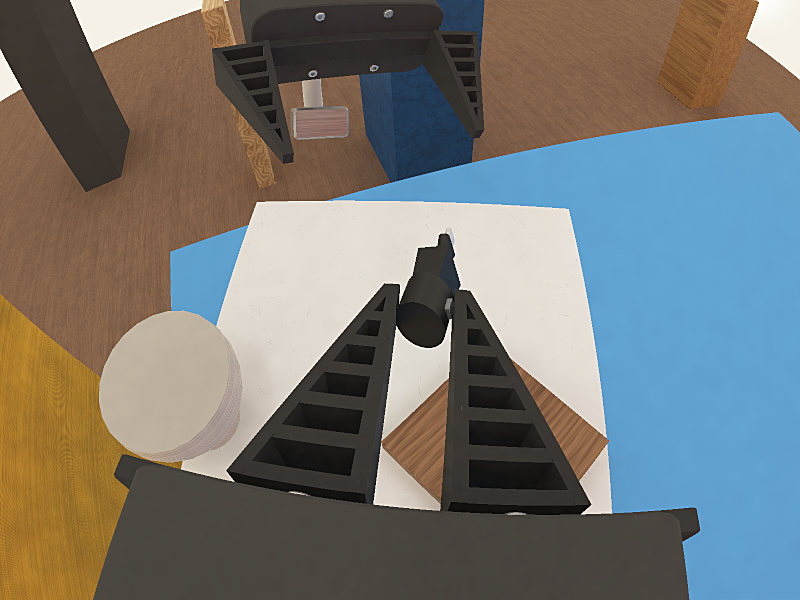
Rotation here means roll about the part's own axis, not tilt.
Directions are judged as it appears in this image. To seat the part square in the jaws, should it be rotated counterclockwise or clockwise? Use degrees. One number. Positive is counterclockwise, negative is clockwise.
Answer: -20
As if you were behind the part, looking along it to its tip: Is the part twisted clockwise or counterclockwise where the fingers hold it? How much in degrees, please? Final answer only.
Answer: counterclockwise, 20°
